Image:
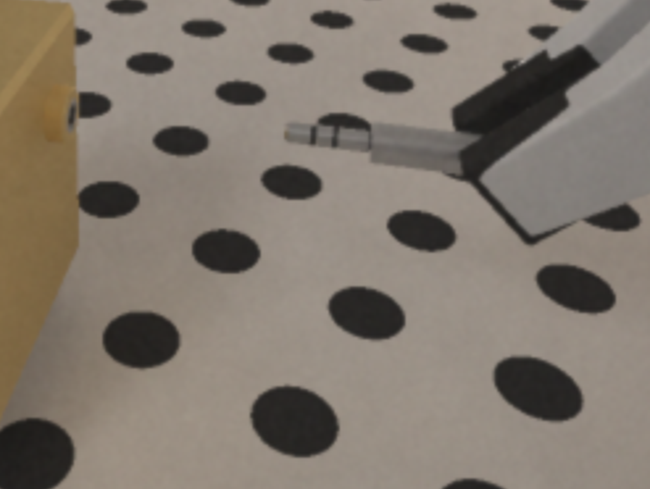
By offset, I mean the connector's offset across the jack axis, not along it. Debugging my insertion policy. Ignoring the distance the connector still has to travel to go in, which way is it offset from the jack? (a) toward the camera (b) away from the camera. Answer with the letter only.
b
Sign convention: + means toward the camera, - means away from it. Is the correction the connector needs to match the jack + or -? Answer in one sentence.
The correction is +.
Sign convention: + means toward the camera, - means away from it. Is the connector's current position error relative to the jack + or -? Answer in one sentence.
The error is -.
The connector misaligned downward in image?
No
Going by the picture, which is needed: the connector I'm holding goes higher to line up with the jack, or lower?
lower
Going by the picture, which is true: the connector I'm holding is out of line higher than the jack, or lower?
higher
